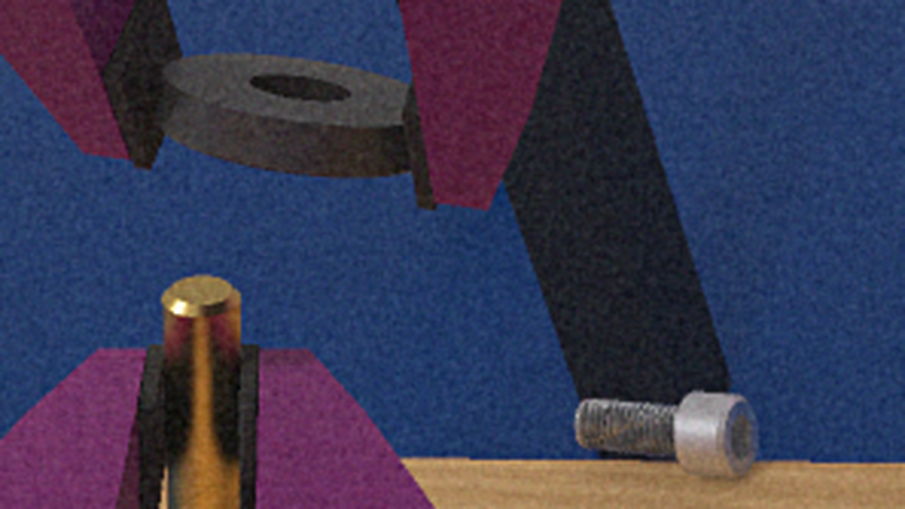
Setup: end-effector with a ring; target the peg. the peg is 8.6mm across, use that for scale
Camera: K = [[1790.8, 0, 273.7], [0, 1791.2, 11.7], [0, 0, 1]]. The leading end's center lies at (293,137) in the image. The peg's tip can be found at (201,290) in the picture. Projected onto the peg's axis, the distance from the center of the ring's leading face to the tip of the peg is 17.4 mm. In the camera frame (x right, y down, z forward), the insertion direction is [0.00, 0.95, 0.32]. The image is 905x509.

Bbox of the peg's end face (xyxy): [170, 276, 232, 304]
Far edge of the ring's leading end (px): (287,103)
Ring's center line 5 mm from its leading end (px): (299,91)
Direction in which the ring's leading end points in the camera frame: [-0.13, 0.97, 0.18]
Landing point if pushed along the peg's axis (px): (293,283)
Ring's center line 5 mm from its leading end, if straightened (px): (293,93)
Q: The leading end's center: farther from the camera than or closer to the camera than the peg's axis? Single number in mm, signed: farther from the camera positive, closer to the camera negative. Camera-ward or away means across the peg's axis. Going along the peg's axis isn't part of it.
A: +1.4
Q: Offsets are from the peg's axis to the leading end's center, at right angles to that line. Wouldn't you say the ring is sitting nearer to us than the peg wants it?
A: No
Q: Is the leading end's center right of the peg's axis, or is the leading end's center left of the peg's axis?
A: Right
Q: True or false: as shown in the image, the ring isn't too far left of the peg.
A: True
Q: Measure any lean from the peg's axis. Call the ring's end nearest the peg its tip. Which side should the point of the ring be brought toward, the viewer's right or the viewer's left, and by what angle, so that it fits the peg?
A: The viewer's right, 8°
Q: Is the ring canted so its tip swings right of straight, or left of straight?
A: Left
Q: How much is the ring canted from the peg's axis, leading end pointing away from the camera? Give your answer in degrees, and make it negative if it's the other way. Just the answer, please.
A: -8
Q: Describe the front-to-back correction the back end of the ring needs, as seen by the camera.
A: Leaning toward the camera
